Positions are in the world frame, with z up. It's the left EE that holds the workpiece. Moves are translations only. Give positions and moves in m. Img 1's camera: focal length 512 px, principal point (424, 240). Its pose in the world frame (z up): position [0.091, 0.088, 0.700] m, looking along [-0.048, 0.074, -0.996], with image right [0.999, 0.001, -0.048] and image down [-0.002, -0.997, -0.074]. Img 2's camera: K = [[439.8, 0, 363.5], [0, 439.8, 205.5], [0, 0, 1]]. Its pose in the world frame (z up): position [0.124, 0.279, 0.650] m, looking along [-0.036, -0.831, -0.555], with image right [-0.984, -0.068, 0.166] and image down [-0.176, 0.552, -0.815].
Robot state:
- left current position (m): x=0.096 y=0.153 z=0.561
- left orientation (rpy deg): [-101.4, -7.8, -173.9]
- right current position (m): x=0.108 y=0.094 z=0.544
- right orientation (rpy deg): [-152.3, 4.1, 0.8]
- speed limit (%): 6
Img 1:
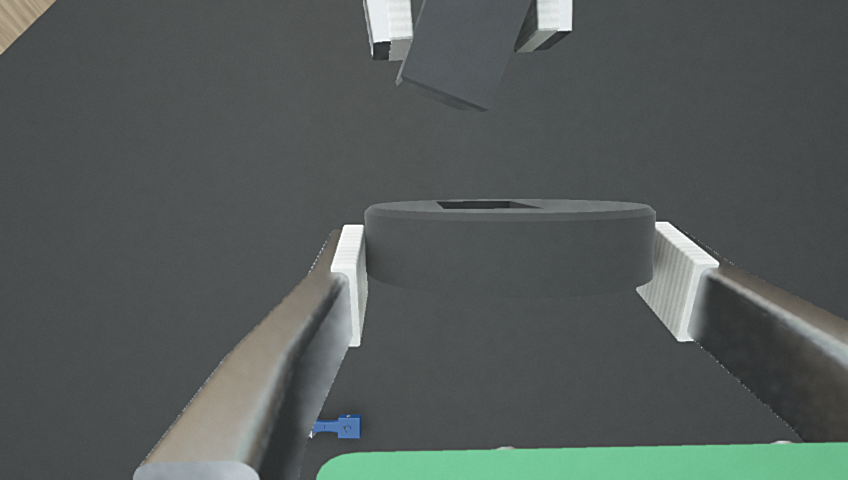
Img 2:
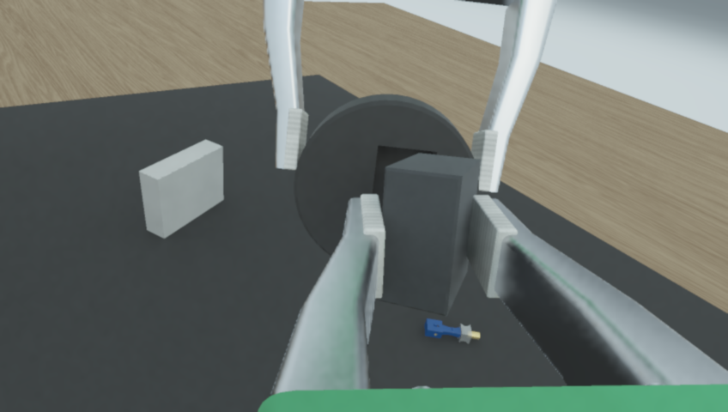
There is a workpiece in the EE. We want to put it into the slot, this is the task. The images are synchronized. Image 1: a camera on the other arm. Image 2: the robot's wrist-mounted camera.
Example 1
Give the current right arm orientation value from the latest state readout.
[-152.3, 4.1, 0.8]
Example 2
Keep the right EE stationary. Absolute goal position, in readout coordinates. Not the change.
x=0.108 y=0.094 z=0.544
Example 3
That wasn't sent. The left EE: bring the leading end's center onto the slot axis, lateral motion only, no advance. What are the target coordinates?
x=0.110 y=0.155 z=0.552
